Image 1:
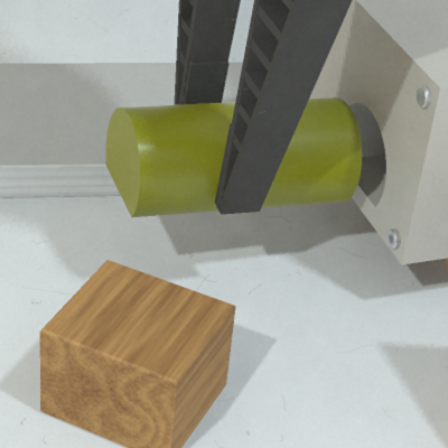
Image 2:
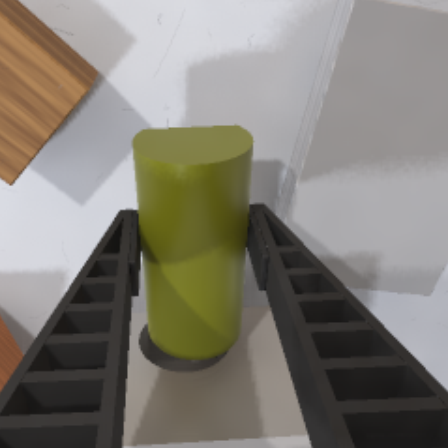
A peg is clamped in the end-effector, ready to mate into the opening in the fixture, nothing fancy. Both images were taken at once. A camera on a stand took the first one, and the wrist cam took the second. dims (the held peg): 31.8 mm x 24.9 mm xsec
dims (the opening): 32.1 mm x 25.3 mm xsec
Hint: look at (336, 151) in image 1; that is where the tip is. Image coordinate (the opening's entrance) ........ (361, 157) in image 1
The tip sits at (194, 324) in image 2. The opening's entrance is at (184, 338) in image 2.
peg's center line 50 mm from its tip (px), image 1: (178, 161)
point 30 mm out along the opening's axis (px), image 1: (267, 168)
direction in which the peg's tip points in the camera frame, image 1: [0.95, -0.08, 0.31]
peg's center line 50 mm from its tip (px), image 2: (192, 195)
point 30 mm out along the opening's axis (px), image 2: (183, 266)
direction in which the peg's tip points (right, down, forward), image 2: [0.04, 0.84, 0.55]
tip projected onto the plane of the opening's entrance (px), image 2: (194, 339)
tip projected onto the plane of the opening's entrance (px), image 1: (357, 149)
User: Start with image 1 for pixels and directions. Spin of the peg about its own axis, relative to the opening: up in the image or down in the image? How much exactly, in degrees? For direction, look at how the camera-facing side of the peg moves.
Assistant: down, 1°
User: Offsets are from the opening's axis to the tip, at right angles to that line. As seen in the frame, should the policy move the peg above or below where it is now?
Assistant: Below
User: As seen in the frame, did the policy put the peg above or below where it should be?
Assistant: Above
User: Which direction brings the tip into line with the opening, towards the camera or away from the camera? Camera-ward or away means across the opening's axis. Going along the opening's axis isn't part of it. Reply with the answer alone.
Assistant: towards
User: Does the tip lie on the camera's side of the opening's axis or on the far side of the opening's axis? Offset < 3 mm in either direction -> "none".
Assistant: none
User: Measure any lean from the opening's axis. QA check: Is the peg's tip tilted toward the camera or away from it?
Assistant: The tip is tilted 3° away from the camera.
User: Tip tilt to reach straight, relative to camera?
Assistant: 3° toward the camera.
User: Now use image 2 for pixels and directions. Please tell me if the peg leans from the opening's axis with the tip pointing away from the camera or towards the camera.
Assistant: away
